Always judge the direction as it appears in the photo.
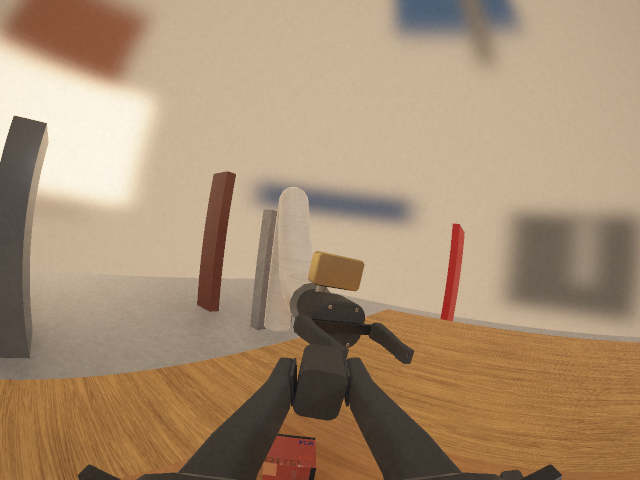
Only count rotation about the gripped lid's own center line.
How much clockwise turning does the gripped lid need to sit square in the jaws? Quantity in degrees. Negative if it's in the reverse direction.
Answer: -12
